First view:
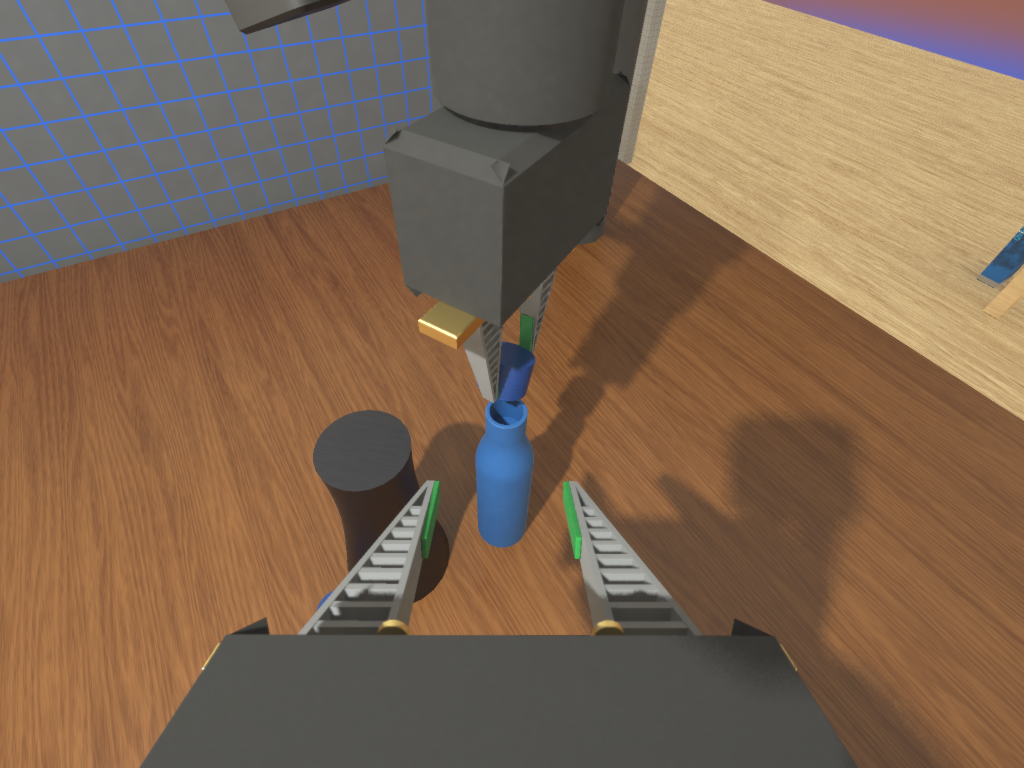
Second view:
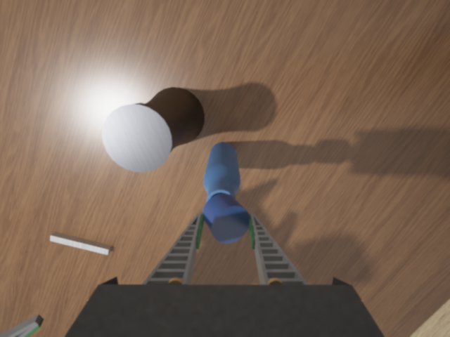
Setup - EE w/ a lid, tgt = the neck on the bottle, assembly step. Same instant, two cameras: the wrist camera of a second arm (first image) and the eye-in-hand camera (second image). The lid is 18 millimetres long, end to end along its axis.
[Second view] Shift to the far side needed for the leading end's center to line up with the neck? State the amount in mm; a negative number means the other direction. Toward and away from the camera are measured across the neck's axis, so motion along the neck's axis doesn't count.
3.4

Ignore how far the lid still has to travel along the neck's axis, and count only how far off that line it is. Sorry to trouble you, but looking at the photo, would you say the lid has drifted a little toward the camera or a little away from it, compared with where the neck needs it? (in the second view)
toward

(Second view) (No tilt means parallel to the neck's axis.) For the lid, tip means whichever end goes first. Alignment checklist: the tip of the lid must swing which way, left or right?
right
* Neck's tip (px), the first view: [506, 410]
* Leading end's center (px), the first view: [501, 387]
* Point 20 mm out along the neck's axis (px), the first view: [507, 385]
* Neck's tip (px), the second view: [221, 203]
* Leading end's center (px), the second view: [220, 210]
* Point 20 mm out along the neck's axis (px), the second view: [220, 217]
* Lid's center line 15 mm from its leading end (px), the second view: [229, 222]
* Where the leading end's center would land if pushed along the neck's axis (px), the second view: [221, 199]
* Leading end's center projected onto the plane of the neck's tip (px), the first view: [501, 408]

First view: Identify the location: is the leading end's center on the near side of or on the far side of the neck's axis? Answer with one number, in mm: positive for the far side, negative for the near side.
1.7

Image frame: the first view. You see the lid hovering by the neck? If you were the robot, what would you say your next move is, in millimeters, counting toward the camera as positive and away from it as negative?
+1.7 mm
